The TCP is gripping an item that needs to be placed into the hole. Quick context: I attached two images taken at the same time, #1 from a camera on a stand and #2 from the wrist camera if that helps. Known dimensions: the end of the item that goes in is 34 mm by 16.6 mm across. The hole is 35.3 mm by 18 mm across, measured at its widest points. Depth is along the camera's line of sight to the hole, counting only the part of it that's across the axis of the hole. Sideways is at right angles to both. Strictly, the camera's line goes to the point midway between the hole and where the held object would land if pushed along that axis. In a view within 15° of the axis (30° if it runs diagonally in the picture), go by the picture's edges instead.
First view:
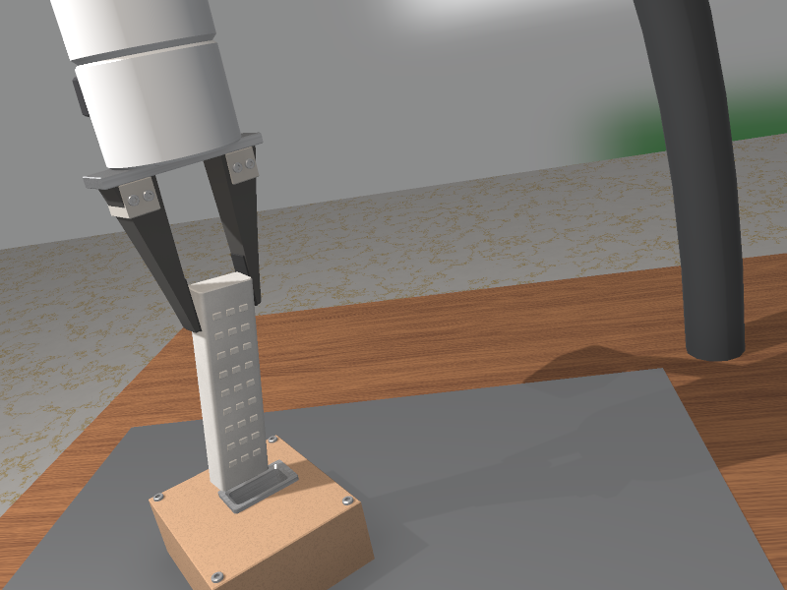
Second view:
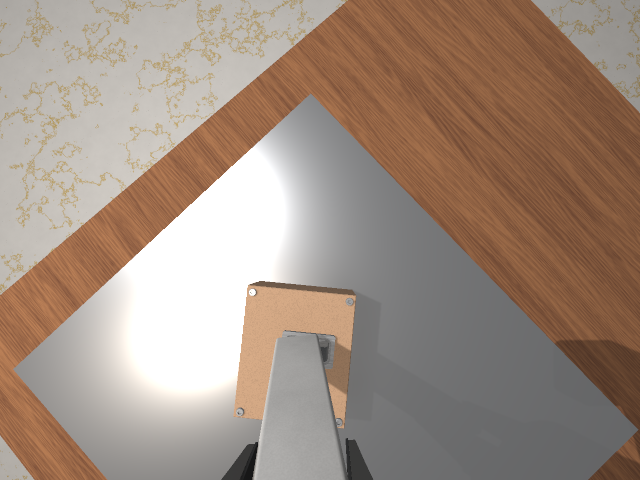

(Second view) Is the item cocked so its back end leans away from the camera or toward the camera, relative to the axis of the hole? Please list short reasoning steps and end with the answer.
Tip at (297, 345)
50 mm back along its center line: (298, 380)
If it were straight, that would be at (288, 372)
The difference has a component of 5.9 px away from the camera
At about 1.64 px/mm, that's 5.9 / 1.64 = 3.6 mm
Its back end leans asin(3.6 / 50) = 4° that way, so its tip points toward the camera
=> Away

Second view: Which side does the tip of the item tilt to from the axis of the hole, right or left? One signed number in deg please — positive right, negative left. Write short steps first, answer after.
Tip at (297, 345)
50 mm back along its center line: (298, 380)
If it were straight, that would be at (288, 372)
The difference has a component of 12.4 px right
At about 1.61 px/mm, that's 12.4 / 1.61 = 7.7 mm
Its back end leans asin(7.7 / 50) = 9° that way, so its tip points left
=> -9

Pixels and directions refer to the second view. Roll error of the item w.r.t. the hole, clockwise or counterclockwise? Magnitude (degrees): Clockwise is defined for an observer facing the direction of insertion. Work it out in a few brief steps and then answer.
Across its tip, its midline runs from (277, 347) to (317, 343)
Matched to the hole, that would run from (277, 344) to (317, 346)
So it's rolled about 8° counterclockwise
=> Counterclockwise, 8°

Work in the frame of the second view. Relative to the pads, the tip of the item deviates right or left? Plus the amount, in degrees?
Left, 7°

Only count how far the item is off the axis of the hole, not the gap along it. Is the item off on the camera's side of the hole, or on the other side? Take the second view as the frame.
the camera's side

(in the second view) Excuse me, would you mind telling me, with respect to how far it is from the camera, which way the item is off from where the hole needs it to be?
Too near the camera

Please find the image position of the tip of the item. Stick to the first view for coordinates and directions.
(239, 475)

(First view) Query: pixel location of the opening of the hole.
(257, 483)

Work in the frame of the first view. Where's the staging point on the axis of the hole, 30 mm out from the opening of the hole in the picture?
(245, 443)

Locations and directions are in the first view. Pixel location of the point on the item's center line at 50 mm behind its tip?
(232, 405)

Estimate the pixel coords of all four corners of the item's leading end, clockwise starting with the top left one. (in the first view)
(210, 481), (254, 459), (268, 469), (223, 492)

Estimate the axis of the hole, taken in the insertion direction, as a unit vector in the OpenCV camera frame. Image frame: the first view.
[0.18, 0.92, 0.35]

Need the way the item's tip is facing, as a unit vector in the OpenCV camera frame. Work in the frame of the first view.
[0.01, 0.93, 0.36]

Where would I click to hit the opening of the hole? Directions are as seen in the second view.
(307, 350)

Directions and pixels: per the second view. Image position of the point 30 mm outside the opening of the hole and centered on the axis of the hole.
(304, 364)

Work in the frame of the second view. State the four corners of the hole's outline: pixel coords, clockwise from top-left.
(287, 337), (329, 341), (327, 363), (285, 358)

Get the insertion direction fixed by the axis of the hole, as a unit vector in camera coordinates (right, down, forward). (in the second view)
[0.01, 0.04, 1.00]

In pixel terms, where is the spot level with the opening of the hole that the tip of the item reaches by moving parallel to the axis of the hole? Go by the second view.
(298, 342)

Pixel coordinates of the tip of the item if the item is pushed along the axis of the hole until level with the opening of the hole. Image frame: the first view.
(243, 486)

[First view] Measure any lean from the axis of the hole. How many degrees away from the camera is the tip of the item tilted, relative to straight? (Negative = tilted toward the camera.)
3°

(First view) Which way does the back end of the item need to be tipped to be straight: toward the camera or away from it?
The back end needs to be tipped away from the camera.

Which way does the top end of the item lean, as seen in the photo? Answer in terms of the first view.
Right

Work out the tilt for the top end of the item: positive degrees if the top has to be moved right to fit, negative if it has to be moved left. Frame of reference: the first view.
-9°

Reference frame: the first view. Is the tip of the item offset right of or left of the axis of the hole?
Left

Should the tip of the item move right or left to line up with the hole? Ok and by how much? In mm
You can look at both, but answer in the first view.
Right, 9.0 mm
